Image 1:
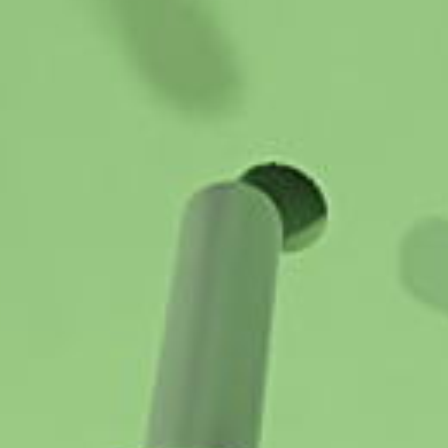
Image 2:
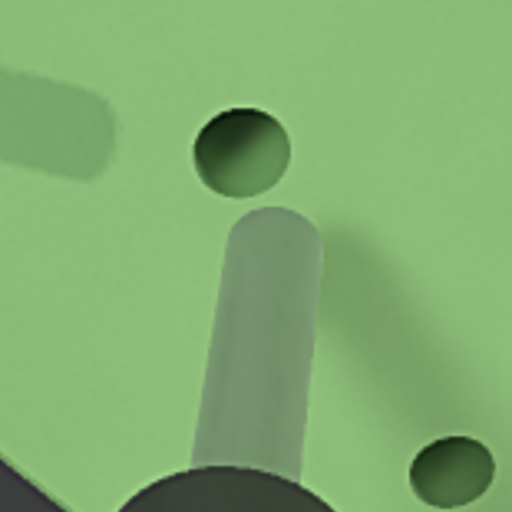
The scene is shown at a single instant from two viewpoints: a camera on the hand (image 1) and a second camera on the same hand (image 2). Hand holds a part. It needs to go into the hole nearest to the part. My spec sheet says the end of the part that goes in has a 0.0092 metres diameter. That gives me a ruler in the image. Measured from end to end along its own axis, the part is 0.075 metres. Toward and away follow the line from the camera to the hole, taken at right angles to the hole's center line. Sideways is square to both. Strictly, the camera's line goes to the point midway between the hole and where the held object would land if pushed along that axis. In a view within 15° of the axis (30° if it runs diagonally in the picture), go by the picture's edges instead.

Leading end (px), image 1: (231, 227)
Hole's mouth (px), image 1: (278, 208)
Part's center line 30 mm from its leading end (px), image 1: (205, 420)
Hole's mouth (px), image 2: (241, 153)
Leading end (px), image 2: (274, 250)
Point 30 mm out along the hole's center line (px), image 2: (278, 316)
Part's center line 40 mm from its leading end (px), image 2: (240, 505)
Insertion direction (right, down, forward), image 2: [-0.13, -0.67, 0.73]
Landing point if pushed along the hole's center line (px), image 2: (261, 192)
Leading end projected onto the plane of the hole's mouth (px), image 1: (262, 165)

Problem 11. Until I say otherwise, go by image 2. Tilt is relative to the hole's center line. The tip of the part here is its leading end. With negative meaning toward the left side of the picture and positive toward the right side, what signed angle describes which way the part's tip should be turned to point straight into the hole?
-11°

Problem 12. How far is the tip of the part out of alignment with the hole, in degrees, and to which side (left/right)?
11 degrees, right

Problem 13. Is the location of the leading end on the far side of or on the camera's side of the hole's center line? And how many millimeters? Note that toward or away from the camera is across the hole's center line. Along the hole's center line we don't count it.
Far side, 4.4 mm

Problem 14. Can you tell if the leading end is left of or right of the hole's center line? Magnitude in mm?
Right, 1.0 mm

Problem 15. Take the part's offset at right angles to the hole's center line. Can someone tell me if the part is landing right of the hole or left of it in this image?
It's landing right of it.
